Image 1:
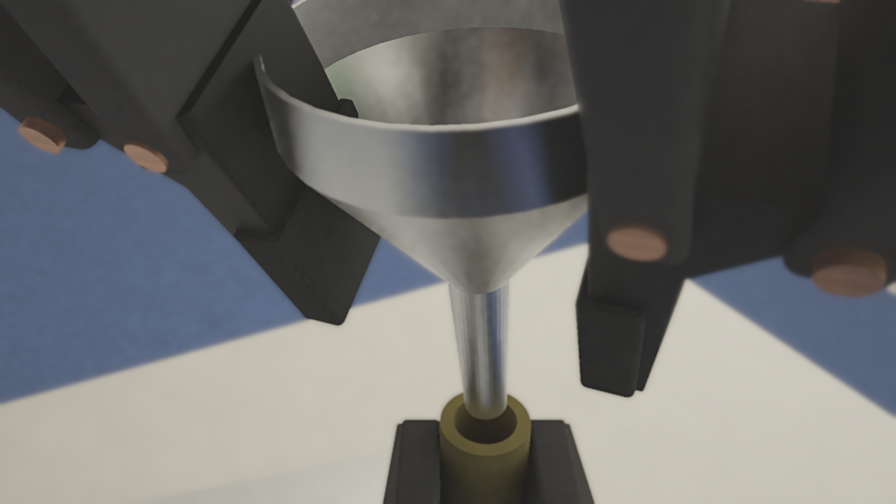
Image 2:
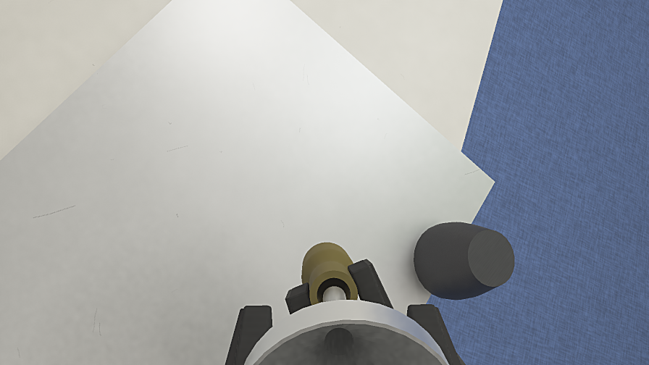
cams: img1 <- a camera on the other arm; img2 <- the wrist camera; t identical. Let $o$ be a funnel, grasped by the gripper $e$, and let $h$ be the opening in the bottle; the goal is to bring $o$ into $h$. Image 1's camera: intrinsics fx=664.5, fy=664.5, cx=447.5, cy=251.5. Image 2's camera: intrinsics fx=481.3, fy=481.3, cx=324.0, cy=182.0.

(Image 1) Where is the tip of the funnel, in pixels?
(485, 401)
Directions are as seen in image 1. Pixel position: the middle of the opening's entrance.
(485, 419)
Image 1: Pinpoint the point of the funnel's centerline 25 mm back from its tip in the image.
(480, 307)
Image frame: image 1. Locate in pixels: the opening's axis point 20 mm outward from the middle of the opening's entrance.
(488, 337)
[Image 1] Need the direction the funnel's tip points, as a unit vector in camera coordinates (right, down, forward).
[0.07, 0.76, 0.65]
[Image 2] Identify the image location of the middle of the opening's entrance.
(333, 294)
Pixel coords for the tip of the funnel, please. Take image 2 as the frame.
(334, 297)
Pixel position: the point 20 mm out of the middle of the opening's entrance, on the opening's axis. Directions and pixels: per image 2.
(337, 308)
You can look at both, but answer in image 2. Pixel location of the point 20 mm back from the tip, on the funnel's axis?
(336, 322)
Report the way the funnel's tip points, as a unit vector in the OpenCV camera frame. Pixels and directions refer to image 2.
[-0.02, -0.15, 0.99]
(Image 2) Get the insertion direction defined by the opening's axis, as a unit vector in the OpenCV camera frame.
[-0.03, 0.02, 1.00]
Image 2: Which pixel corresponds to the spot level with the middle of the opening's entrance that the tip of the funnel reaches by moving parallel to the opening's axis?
(333, 294)
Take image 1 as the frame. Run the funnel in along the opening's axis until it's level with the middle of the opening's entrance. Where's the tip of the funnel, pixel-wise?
(485, 419)
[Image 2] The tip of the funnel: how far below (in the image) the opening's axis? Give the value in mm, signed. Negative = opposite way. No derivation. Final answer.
-0.1
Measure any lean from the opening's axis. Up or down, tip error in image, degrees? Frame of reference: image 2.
Up 10°
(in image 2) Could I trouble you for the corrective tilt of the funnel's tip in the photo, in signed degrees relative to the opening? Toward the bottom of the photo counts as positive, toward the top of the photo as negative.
+10°
